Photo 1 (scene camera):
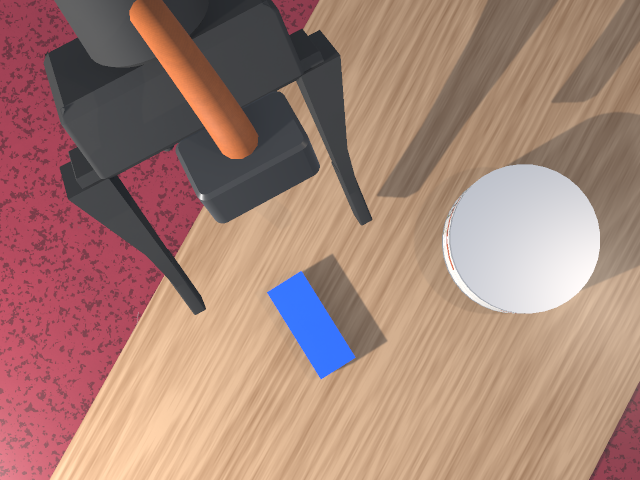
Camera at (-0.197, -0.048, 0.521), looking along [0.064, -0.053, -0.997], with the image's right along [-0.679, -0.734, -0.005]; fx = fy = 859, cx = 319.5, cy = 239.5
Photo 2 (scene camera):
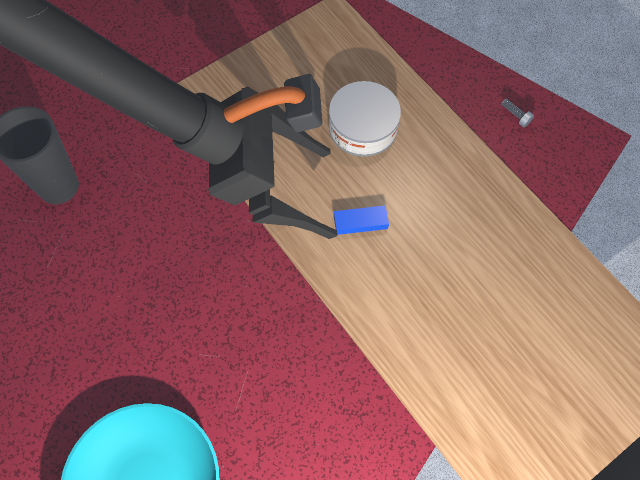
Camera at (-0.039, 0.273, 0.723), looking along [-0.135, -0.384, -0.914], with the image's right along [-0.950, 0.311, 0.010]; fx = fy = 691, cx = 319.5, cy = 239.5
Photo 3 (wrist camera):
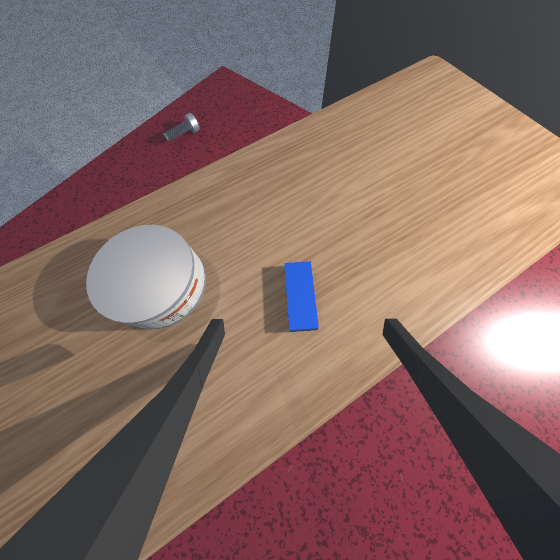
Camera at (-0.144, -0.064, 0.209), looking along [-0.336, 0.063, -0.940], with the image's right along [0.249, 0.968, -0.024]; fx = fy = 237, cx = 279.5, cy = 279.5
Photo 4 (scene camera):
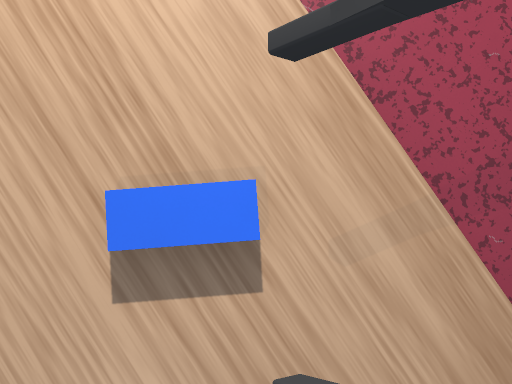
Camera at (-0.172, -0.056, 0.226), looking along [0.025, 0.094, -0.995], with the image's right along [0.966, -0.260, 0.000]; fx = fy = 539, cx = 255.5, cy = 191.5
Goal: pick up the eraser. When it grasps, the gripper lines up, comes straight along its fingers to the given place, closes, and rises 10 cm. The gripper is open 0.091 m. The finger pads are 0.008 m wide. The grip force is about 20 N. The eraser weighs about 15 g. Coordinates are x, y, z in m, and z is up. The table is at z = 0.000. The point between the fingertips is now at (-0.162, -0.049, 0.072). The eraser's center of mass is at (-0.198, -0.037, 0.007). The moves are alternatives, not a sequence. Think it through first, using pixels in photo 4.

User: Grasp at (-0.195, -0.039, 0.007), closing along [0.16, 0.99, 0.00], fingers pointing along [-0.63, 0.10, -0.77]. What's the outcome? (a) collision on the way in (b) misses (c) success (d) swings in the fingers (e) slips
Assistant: Open fingertips: (181, 110) and (202, 333)
Their height above the table: 0.007 m
Way in: clear.
The fingers overlap it by 0.011 m from their tips.
Width at the pads: 0.023 m
Once gripped, the pads press on it head-on.
Weight: about 15 g
Center of mass: (184, 215)
The pads can hold that.
Answer: c

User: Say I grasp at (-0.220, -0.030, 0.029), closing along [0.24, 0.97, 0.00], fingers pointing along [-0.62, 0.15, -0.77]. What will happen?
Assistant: Open fingertips: (113, 88) and (112, 336)
Their height above the table: 0.029 m
Way in: clear.
Between the pads: nothing. They close 0.020 m to the side of it.
Answer: The fingers miss it, and close on air.

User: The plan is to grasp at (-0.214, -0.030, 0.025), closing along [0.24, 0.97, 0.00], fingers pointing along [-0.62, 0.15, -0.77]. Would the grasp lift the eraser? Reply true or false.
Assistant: Open fingertips: (130, 88) and (130, 331)
Their height above the table: 0.025 m
Way in: clear.
Between the pads: nothing. They close 0.012 m short of it.
Answer: false

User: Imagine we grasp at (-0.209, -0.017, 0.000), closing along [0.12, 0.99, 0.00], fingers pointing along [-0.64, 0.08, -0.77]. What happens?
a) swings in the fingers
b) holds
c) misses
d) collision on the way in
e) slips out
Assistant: Open fingertips: (135, 74) and (162, 285)
Their height above the table: 0.000 m
Way in: a finger hits the table at (149, 58).
Answer: d
